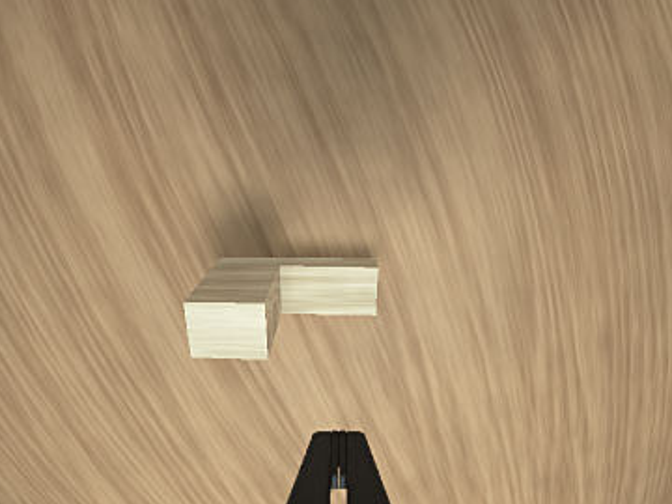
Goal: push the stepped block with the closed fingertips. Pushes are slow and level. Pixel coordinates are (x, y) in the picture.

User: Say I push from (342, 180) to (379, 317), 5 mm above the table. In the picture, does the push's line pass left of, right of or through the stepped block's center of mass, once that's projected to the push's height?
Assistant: Right of it

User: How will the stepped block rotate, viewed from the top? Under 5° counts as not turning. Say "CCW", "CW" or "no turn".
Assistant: CW
